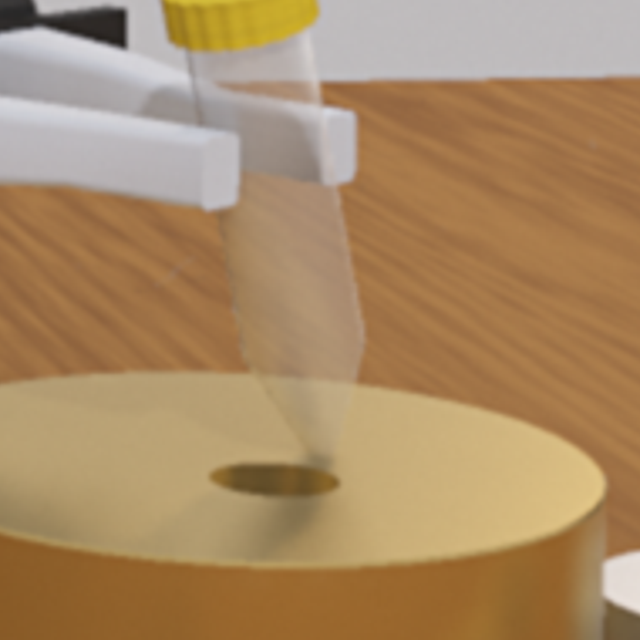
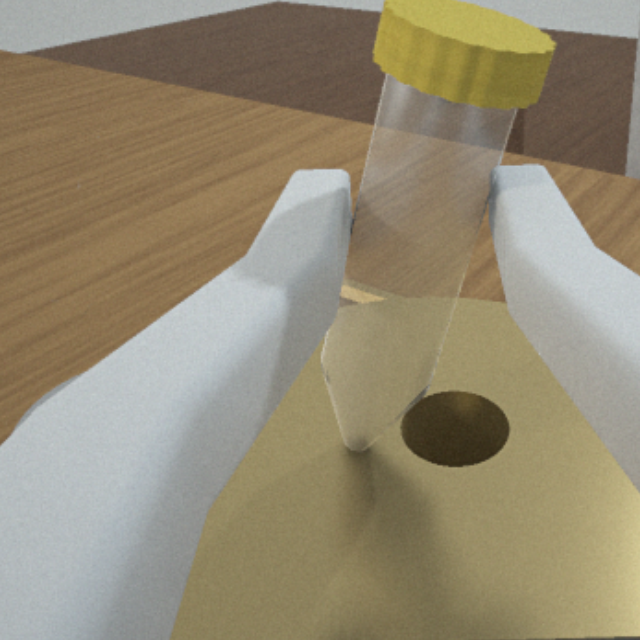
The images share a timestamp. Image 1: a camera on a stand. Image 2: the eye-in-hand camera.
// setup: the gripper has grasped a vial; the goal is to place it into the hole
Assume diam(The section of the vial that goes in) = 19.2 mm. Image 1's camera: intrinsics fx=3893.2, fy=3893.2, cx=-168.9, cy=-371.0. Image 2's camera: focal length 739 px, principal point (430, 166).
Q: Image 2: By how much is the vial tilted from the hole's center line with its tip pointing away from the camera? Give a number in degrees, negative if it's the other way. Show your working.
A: If it were straight, the vial would be seen about 48° from end-on
It's seen about 45° from end-on
Its top leans 48 - 45 = 3° nearer to the camera, so its tip points further from the camera
=> 3

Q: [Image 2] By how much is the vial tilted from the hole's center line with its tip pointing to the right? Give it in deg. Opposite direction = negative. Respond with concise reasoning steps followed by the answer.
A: Tip at (356, 440)
50 mm back along its center line: (421, 201)
If it were straight, that would be at (339, 185)
The difference has a component of 81.7 px to the right
At about 6.56 px/mm, that's 81.7 / 6.56 = 12.5 mm
Its top leans asin(12.5 / 50) = 14° that way, so its tip points to the left
=> -14

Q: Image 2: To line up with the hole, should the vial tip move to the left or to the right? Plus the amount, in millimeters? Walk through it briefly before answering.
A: Tip at (356, 440), hole at (454, 426)
Gap along the axis ≈ 0.8 mm
Pushed straight in, it lands at (356, 444)
Its miss has a component of 98.6 px to the left
Scale that way ≈ 5.49 px/mm
Offset = 98.6 / 5.49 = 18.0 mm
=> Right, 18.0 mm

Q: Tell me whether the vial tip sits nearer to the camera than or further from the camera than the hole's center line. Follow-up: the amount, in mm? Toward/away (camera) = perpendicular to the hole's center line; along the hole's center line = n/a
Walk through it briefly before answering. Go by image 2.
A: Image 2: tip at (356, 440), hole at (454, 426)
Image 1: tip at (323, 449), hole at (274, 479)
Let g be the gap along the axis, d the offset away from image 2's camera, and s the offset to the right in image 2
s ≈ -17.9 mm
In image 2 it looks -2.6 mm out along the axis: 0.75 g + 0.66 d + 0.05 s = -2.6
In image 1 it looks 5.0 mm out along the axis: 0.97 g - 0.14 d - 0.21 s = 5.0
Solving: g = 0.8 mm, d = -3.5 mm
=> Nearer, 3.5 mm

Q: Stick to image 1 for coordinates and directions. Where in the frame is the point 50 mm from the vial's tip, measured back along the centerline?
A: (267, 152)

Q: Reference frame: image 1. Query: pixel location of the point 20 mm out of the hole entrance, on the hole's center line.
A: (278, 350)

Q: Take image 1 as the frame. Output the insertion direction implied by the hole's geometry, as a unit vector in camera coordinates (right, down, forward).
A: [-0.02, 1.00, 0.05]

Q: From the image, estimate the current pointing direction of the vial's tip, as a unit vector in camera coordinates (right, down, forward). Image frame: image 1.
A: [0.20, 0.96, 0.19]

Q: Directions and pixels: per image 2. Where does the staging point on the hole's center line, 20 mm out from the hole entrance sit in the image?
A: (454, 335)

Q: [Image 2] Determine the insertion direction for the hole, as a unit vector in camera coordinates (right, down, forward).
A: [0.01, 0.93, 0.37]

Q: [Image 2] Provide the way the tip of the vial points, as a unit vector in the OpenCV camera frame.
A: [-0.24, 0.88, 0.41]

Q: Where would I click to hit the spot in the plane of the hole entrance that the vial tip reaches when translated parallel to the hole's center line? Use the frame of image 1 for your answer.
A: (322, 454)

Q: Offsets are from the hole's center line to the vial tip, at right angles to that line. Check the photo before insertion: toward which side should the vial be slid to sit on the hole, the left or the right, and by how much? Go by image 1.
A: The left, 7.3 mm

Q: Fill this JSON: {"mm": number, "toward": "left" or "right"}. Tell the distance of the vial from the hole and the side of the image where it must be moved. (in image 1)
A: {"mm": 7.3, "toward": "left"}

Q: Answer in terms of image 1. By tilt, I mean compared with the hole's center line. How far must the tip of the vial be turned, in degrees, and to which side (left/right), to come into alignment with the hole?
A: 11 degrees, left

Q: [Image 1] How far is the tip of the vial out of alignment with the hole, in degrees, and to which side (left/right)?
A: 11 degrees, right
